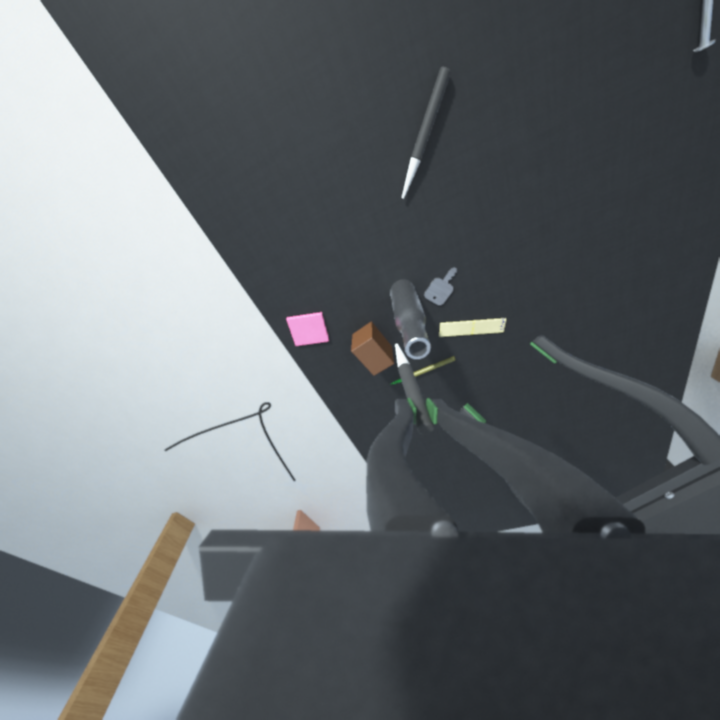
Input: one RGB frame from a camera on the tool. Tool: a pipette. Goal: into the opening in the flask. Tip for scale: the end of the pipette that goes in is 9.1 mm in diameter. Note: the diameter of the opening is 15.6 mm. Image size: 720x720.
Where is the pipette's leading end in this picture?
(396, 344)
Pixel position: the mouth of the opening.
(418, 348)
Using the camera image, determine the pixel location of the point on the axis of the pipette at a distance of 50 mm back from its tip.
(409, 381)
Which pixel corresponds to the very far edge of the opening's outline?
(419, 356)
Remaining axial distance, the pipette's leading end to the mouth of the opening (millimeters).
0 mm
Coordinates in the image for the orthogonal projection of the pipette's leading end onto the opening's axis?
(418, 349)
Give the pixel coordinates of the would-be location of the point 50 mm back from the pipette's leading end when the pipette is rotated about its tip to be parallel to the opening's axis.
(402, 381)
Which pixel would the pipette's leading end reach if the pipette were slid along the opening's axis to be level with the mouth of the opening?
(396, 344)
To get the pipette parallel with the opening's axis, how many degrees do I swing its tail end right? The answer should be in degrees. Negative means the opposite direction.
-5.3
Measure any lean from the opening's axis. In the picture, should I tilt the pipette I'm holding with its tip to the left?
No
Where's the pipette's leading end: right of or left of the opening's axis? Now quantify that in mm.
left, 17 mm
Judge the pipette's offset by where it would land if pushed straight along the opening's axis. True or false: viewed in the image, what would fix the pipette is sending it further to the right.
True
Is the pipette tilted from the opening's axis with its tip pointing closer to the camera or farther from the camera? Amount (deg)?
closer, 1.5°
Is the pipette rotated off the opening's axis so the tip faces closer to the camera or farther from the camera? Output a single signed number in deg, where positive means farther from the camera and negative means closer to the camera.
-1.5
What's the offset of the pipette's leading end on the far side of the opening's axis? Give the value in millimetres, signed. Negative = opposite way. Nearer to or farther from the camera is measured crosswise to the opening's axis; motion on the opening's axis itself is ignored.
-9
